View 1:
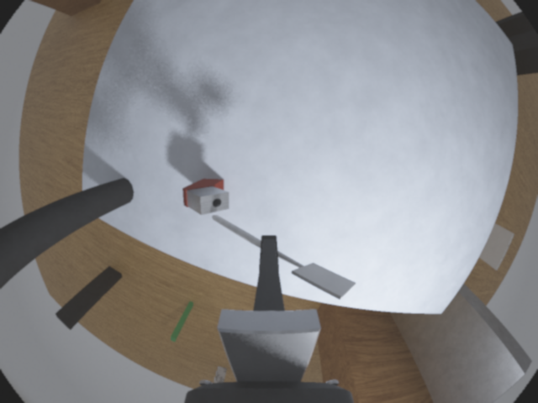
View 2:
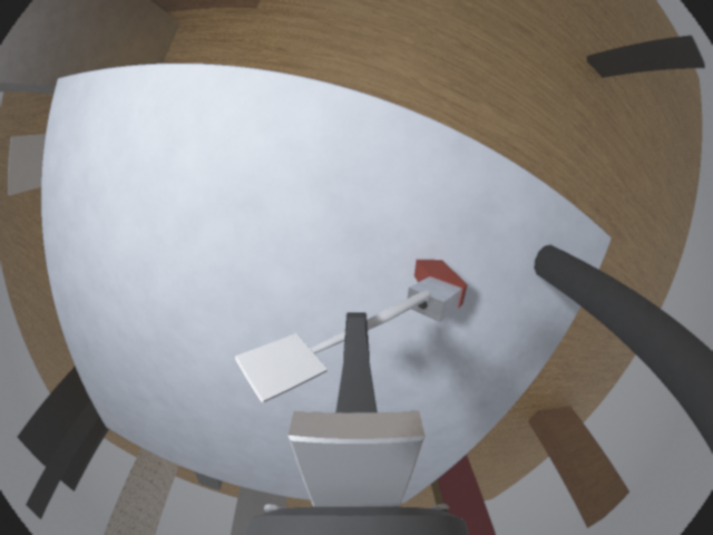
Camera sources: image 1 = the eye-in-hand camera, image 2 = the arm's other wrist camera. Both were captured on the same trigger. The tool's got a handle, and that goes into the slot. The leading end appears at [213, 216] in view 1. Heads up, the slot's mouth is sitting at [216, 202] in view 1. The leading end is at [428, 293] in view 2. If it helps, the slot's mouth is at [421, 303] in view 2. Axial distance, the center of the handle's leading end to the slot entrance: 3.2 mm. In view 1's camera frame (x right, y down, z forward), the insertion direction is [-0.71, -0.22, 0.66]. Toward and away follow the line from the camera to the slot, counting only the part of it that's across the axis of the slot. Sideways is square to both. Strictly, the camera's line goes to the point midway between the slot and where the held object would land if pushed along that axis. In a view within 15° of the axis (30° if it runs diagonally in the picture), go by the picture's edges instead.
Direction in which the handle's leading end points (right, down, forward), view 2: [0.71, -0.19, 0.68]
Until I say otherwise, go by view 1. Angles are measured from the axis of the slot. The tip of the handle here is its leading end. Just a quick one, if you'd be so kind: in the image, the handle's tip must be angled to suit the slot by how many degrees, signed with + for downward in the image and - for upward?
+2°
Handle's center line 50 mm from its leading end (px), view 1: [239, 232]
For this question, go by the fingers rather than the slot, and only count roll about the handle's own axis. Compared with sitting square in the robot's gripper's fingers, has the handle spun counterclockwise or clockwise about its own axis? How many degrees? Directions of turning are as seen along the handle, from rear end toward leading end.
Can't tell exactly from this view: somewhere between 30 deg clockwise and 1 deg counterclockwise. I'd look again from closer, or from another side.
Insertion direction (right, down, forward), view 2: [0.71, -0.22, 0.66]
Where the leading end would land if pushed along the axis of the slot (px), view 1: [212, 215]
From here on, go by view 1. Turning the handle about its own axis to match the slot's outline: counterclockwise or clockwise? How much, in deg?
Unclear from this view: somewhere between 8 deg counterclockwise and 40 deg counterclockwise. I'd look again from closer, or from another side.
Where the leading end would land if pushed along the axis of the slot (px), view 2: [430, 292]
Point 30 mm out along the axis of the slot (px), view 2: [403, 315]
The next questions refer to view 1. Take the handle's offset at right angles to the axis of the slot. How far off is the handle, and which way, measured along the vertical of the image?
16.0 mm toward the bottom
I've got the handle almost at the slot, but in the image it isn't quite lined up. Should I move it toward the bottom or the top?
top
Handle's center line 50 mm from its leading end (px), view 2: [394, 311]
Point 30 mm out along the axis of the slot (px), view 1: [231, 209]
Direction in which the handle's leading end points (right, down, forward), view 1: [-0.71, -0.25, 0.65]
